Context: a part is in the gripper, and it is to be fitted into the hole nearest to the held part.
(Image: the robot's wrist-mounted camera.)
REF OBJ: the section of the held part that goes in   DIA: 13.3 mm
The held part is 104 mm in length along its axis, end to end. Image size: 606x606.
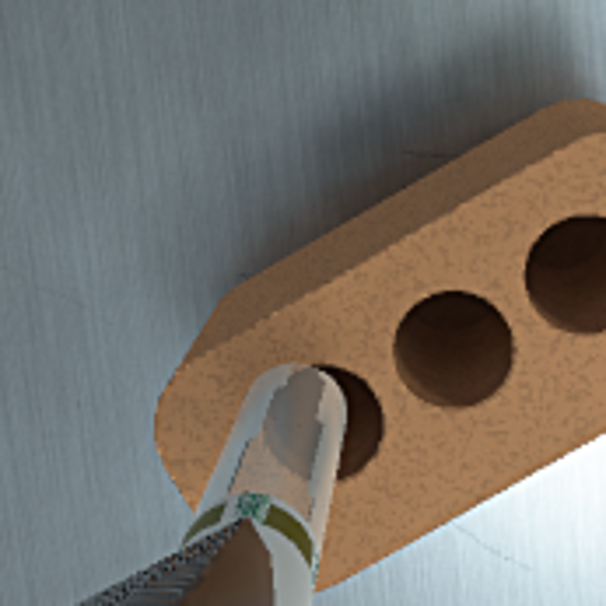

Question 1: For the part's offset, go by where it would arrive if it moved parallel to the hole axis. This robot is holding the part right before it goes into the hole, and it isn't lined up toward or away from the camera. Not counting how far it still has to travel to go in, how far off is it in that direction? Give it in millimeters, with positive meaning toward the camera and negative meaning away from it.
+3.4 mm
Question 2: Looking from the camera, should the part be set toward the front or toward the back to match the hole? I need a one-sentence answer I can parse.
It should be set toward the back.
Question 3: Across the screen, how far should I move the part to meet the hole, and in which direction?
4.0 mm to the right
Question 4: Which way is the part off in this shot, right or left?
It's off to the left.
